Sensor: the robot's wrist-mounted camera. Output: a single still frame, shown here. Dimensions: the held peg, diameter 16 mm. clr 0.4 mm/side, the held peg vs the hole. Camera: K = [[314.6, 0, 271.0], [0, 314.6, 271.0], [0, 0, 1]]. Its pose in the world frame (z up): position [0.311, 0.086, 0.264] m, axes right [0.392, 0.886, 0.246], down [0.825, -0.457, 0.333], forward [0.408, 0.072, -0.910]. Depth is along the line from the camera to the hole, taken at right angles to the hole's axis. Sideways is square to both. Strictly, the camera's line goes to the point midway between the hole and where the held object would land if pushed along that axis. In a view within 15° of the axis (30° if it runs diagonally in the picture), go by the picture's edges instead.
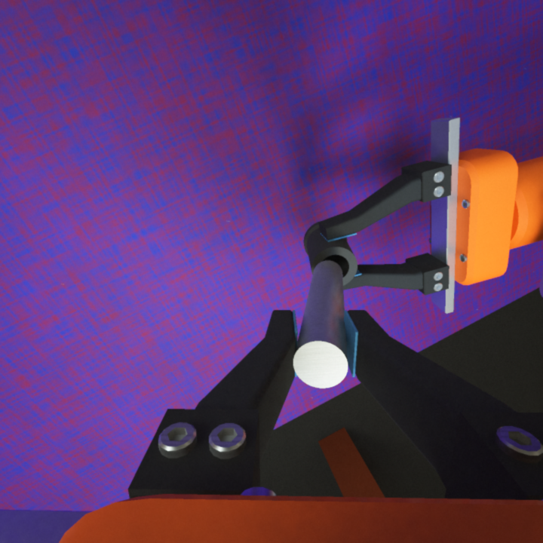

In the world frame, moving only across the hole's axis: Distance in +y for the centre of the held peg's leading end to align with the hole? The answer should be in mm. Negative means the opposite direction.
+4.3
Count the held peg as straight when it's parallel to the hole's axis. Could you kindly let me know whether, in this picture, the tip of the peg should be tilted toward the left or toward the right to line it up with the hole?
The tip should be tilted toward the left.
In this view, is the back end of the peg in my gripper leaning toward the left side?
Yes
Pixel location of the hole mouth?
[334, 268]
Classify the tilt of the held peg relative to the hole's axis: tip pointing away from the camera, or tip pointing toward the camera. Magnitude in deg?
away, 12°
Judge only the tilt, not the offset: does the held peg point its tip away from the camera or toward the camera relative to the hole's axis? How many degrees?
away, 12°
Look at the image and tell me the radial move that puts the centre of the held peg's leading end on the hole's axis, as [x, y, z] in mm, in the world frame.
[1.7, 4.3, 1.3]
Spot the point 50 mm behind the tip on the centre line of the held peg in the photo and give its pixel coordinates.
[324, 312]
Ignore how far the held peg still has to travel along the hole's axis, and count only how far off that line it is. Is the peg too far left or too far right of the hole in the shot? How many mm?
Left, 4.6 mm
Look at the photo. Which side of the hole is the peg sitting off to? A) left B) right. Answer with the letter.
A
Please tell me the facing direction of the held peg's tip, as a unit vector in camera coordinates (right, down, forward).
[0.19, -0.30, 0.93]
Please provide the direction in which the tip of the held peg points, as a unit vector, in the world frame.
[0.21, 0.38, -0.90]
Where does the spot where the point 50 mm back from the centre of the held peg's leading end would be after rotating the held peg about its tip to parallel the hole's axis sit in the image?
[344, 330]
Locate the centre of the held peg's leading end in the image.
[327, 274]
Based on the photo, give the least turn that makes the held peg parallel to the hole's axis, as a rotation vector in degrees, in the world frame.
[-6, 11, 3]
